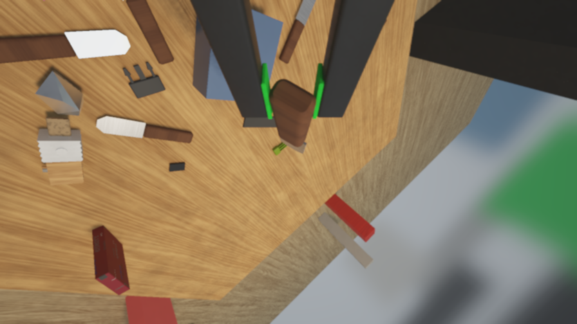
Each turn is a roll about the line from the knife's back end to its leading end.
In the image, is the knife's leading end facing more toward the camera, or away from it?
Away
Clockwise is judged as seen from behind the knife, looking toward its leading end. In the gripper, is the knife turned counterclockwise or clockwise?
Clockwise
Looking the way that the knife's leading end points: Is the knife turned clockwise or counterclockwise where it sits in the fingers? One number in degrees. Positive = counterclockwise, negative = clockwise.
-31
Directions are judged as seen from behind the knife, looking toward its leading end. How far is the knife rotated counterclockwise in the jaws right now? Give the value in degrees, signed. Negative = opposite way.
-31
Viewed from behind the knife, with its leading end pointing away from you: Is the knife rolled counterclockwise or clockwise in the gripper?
Clockwise
